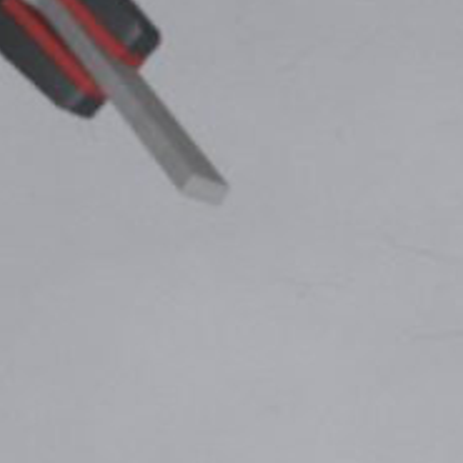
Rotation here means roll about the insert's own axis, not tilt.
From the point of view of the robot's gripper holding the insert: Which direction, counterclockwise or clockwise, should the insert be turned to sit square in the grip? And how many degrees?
Counterclockwise, 11.9°
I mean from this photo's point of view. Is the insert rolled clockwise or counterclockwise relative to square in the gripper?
Counterclockwise
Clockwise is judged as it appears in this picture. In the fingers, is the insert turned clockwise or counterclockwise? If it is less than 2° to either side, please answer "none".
Counterclockwise
